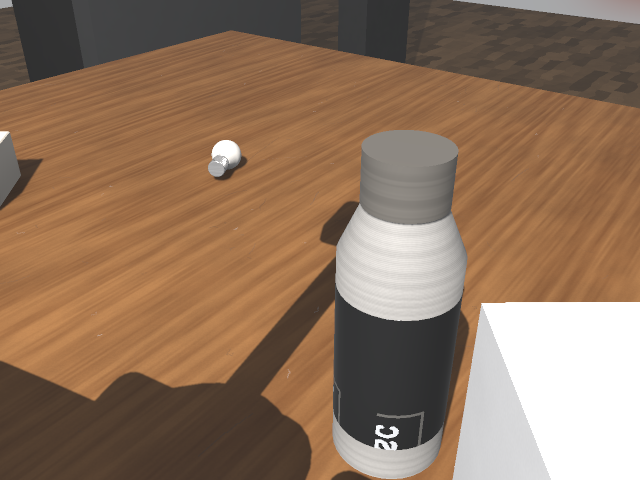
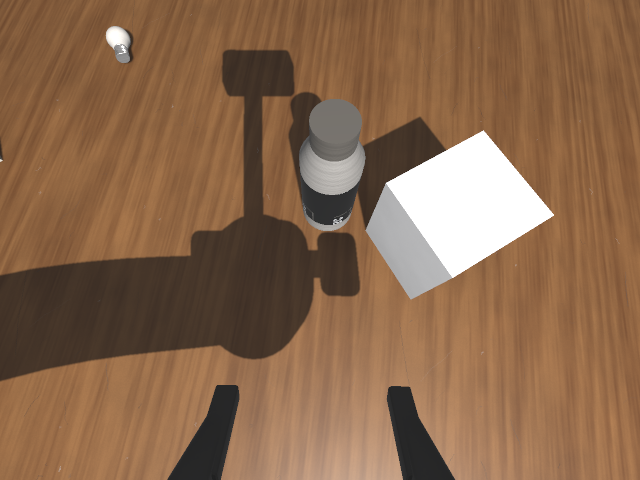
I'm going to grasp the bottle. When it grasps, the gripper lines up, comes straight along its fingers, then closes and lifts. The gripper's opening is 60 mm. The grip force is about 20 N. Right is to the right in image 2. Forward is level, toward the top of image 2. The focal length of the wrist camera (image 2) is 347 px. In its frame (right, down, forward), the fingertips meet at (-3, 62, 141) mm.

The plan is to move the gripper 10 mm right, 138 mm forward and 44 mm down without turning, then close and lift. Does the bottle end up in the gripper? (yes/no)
yes
